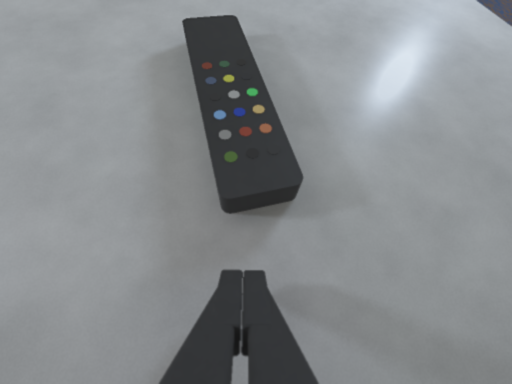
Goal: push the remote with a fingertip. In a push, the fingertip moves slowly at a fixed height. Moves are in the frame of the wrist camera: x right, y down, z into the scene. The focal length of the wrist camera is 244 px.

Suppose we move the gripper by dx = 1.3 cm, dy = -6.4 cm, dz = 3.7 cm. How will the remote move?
It slides, and turns counterclockwise by about 5° (seen from above).

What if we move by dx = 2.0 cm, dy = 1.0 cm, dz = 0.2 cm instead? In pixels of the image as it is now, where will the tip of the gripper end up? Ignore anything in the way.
[288, 301]
